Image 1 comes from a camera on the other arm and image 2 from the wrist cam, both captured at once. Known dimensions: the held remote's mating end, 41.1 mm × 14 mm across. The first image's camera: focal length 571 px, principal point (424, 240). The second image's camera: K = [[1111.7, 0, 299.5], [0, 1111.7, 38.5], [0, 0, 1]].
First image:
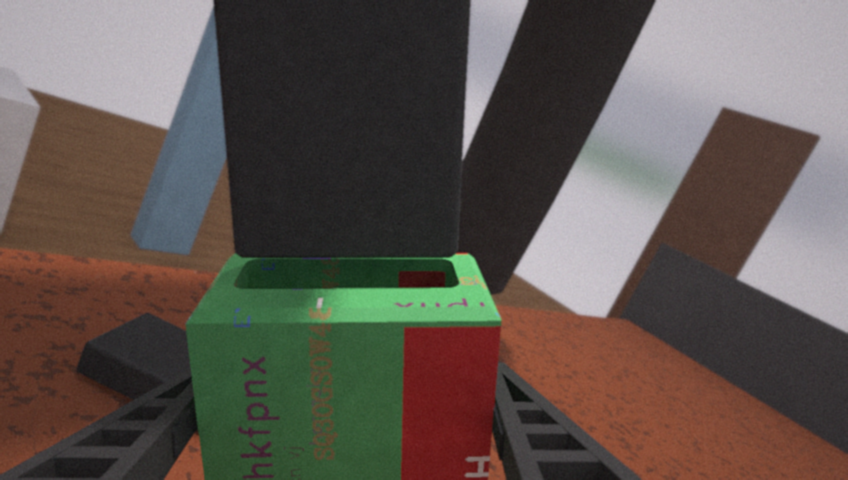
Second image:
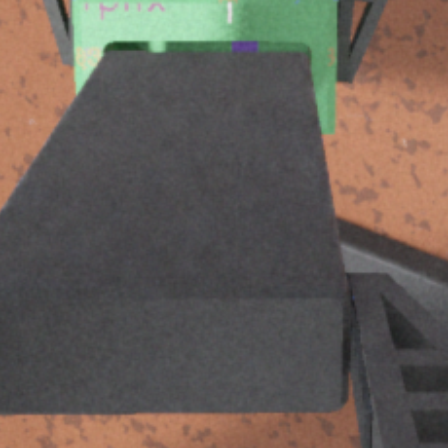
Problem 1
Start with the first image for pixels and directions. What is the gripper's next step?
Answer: It's lined up and straight, so slide it straight in.
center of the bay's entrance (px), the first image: (349, 272)
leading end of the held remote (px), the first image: (349, 246)
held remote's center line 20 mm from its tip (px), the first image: (347, 143)
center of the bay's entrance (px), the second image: (207, 78)
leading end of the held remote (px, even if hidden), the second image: (205, 84)
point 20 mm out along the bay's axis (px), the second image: (201, 103)
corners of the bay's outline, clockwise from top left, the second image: (101, 41), (311, 41), (311, 114), (103, 114)
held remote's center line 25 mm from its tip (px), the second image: (198, 119)
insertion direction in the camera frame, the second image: [-0.03, -0.20, 0.98]
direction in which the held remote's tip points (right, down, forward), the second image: [-0.03, -0.20, 0.98]
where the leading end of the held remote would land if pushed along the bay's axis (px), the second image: (207, 78)
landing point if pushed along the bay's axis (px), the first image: (349, 272)
